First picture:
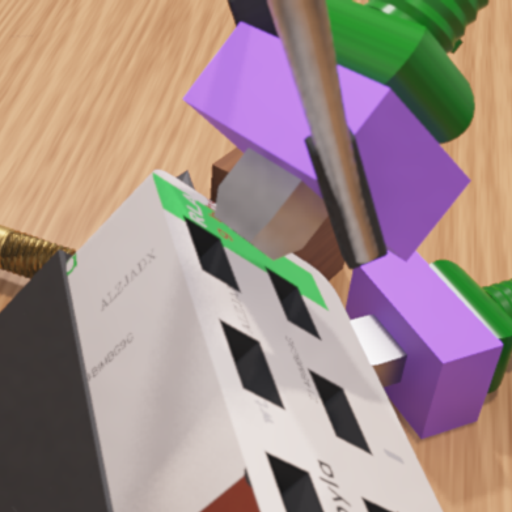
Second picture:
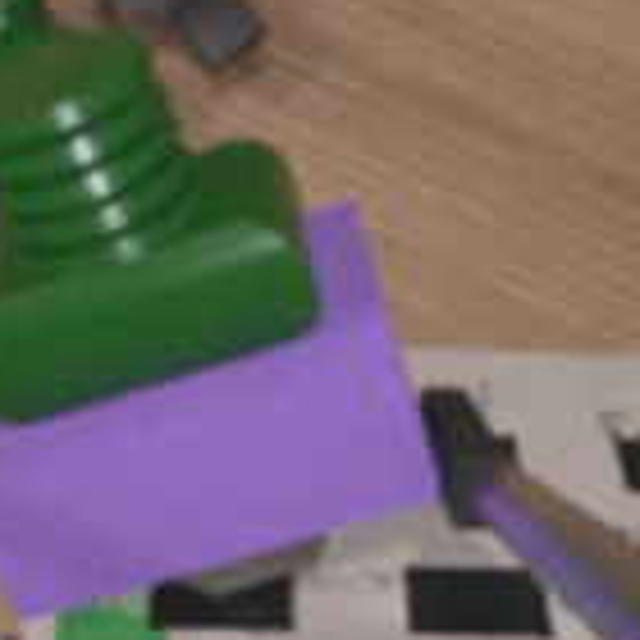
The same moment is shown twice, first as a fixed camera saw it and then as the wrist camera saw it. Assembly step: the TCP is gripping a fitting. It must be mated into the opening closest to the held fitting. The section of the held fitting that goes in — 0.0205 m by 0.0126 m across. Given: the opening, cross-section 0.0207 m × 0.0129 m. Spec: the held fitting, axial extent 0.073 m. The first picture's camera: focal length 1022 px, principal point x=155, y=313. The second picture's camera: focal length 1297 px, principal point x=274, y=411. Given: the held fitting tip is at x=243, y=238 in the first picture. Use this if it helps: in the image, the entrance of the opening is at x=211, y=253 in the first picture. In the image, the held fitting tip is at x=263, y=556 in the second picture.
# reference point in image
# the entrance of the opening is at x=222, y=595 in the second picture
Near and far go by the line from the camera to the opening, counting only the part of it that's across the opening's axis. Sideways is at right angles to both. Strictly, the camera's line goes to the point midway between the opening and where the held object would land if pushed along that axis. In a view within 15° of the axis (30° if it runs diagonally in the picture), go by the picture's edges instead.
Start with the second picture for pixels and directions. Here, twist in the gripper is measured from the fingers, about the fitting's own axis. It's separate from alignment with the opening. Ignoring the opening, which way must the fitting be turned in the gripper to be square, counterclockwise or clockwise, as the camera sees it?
It must be turned clockwise in the gripper.
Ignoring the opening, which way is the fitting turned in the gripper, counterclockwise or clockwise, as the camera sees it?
It's turned counterclockwise in the gripper.
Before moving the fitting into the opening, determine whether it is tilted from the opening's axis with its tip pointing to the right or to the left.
right
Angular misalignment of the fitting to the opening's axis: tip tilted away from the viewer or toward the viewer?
toward
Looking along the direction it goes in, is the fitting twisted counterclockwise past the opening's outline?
Yes.
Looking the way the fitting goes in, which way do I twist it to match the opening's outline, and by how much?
Clockwise, 6°
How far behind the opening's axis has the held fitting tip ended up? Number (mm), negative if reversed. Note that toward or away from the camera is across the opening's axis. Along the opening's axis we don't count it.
-1.0
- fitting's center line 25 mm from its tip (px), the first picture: x=313, y=148
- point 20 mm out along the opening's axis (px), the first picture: x=272, y=194
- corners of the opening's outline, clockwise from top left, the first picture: x=182, y=214, x=220, y=238, x=241, y=293, x=201, y=270
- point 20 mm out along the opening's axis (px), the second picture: x=224, y=498
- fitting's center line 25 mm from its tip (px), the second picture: x=201, y=420
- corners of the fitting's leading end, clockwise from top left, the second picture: x=211, y=549, x=311, y=519, x=318, y=564, x=214, y=594
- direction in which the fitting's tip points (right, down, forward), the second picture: [0.31, 0.75, 0.59]
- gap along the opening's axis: 9.7 mm
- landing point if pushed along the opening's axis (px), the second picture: x=261, y=601
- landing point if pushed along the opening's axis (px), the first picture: x=213, y=266
